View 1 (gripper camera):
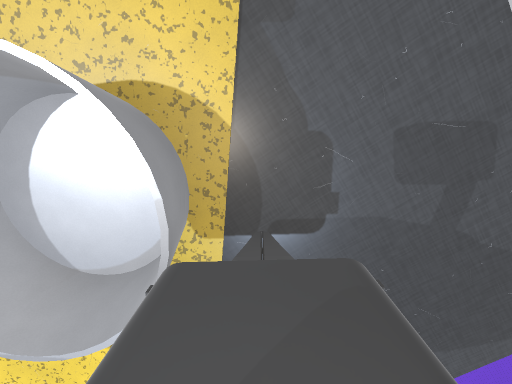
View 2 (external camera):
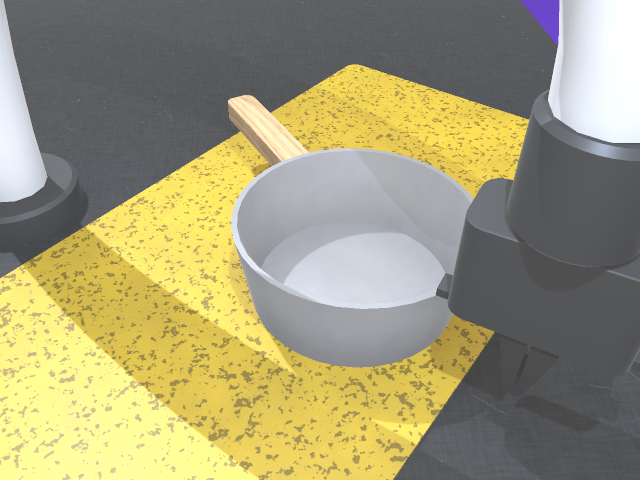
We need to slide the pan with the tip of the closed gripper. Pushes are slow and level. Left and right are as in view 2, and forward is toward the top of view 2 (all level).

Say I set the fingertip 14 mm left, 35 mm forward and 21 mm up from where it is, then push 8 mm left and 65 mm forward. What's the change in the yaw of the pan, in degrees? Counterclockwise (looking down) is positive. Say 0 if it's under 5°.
30
